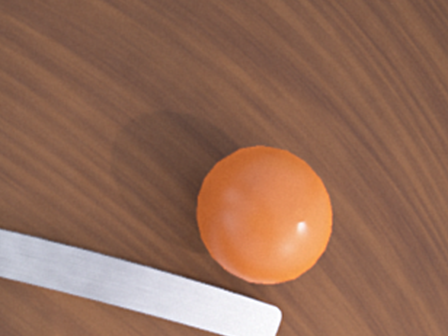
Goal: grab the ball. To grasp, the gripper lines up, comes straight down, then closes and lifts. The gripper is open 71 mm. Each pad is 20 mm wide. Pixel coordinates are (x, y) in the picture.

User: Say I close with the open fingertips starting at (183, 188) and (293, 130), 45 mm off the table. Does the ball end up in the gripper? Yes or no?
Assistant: No
